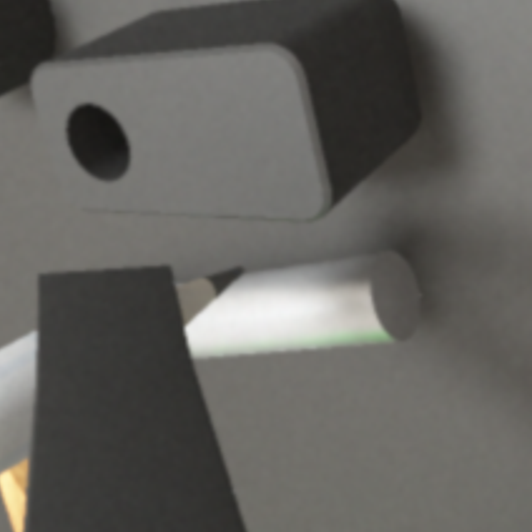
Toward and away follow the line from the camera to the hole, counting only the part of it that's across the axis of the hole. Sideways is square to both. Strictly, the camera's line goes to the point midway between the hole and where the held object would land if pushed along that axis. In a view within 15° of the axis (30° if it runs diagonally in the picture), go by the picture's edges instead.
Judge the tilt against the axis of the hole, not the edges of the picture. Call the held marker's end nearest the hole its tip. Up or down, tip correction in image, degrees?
Up 7°
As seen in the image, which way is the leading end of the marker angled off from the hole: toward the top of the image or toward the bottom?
bottom
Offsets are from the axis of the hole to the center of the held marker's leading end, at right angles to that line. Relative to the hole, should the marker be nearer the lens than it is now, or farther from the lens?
Farther
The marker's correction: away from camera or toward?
Away from the camera.
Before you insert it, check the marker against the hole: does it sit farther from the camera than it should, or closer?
Closer
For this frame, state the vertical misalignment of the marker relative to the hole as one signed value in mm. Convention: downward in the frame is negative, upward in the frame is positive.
-37 mm
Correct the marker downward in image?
No
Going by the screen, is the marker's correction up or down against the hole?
The correction is up on the screen.
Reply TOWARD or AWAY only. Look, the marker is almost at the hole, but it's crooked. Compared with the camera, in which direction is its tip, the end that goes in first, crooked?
TOWARD
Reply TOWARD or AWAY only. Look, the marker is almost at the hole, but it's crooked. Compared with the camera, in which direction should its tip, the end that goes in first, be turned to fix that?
AWAY
